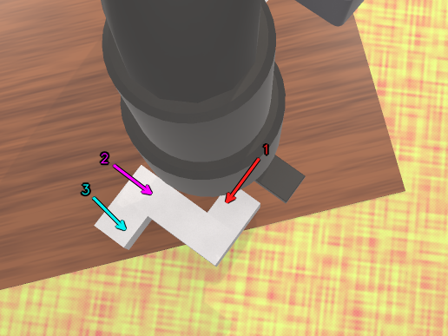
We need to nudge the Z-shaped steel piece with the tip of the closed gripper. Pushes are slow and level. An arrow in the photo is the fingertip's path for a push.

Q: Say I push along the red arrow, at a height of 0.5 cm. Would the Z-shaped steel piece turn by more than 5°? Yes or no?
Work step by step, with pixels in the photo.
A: The push goes from [258, 159] to [227, 201].
In the photo, it goes mostly down.
The center of mass is at [179, 216].
The push's line passes right of the center of mass.
Pushing down, right of the center of mass, turns it clockwise.
Answer: Yes
